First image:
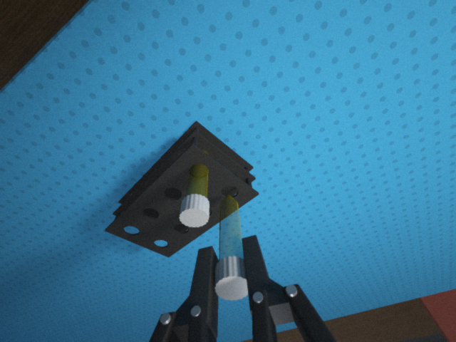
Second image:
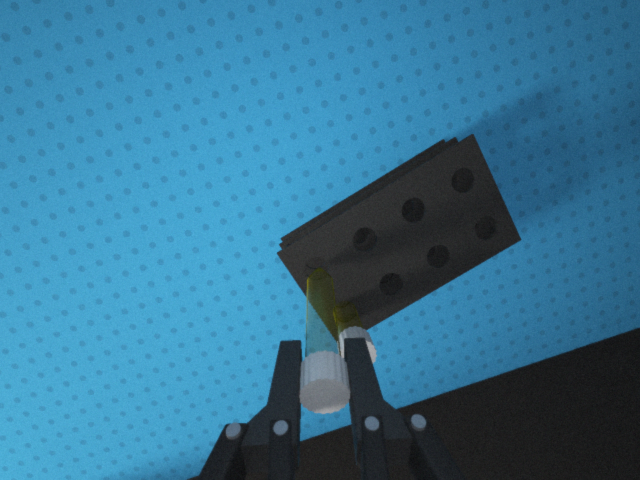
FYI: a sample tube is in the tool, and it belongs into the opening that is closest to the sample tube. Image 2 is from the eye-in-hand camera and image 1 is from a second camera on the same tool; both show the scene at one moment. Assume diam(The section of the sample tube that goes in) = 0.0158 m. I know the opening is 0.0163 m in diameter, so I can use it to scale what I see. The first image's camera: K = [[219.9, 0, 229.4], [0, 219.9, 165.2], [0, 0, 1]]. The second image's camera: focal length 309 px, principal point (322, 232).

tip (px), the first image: (228, 196)
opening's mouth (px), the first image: (229, 192)
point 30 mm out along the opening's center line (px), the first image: (231, 217)
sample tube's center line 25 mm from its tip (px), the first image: (229, 213)
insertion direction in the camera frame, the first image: [-0.05, -0.61, 0.79]
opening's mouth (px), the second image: (316, 268)
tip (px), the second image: (319, 269)
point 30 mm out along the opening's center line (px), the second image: (319, 286)
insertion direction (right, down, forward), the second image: [-0.07, -0.21, 0.97]
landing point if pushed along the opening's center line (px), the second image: (319, 267)
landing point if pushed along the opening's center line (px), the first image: (228, 193)
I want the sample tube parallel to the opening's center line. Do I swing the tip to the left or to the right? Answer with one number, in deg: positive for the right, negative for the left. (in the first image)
0
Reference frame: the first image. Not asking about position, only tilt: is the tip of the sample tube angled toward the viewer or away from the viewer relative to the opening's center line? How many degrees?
13 degrees away
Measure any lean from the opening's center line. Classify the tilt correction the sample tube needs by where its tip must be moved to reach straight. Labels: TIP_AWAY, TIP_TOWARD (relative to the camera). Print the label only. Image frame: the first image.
TIP_TOWARD
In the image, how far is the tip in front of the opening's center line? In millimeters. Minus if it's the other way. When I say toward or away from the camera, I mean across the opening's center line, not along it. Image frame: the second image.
0.5
